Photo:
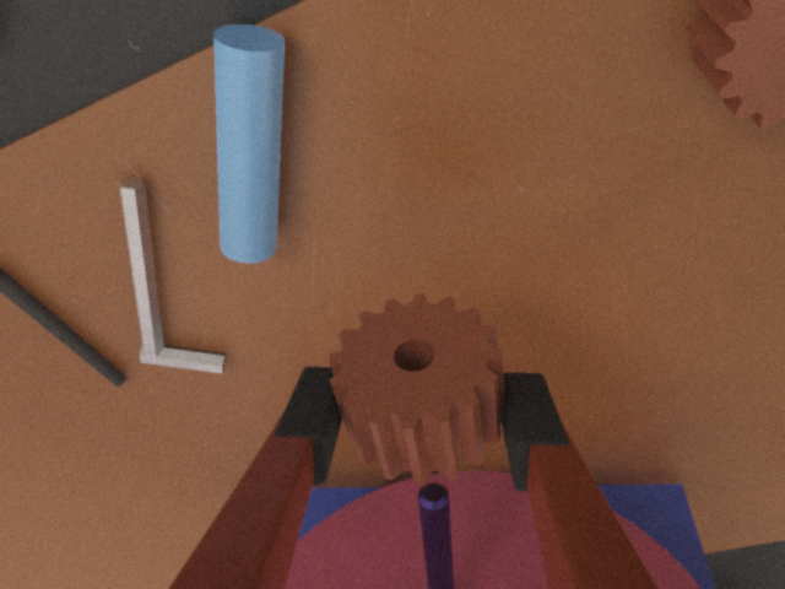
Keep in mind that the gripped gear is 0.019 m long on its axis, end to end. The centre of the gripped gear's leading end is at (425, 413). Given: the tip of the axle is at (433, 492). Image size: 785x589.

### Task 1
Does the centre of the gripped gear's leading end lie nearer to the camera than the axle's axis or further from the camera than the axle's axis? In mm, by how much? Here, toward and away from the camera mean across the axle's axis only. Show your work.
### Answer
Leading end at (425, 413), axle at (433, 492)
Gap along the axis ≈ 25.2 mm
Pushed straight on, it lands at (431, 483)
Its miss has a component of 9.2 px further from the camera
Scale that way ≈ 3.78 px/mm
Offset = 9.2 / 3.78 = 2.4 mm
Final answer: 2.4 mm further

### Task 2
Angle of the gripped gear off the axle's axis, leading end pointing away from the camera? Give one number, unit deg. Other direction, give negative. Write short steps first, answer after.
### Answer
If it were straight, the gripped gear would be seen about 40° from end-on
It's seen about 36° from end-on
Its tail end leans 40 - 36 = 4° nearer to the camera, so its leading end points further from the camera
Final answer: 4

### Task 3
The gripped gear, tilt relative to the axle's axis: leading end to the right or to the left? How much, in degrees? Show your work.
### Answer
Leading end at (425, 413)
10 mm back along its center line: (419, 383)
If it were straight, that would be at (422, 381)
The difference has a component of 3.0 px to the left
At about 5.1 px/mm, that's 3.0 / 5.1 = 0.6 mm
Its tail end leans asin(0.6 / 10) = 3° that way, so its leading end points to the right
Final answer: 3° right

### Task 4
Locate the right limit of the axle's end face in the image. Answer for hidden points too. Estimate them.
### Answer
(443, 492)

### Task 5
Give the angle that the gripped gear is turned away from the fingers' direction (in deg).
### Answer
64

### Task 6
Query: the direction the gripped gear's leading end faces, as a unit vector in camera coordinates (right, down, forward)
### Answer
[0.12, 0.71, 0.69]

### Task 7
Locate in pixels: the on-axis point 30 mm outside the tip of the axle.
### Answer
(425, 407)

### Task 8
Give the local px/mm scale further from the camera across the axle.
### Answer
3.8
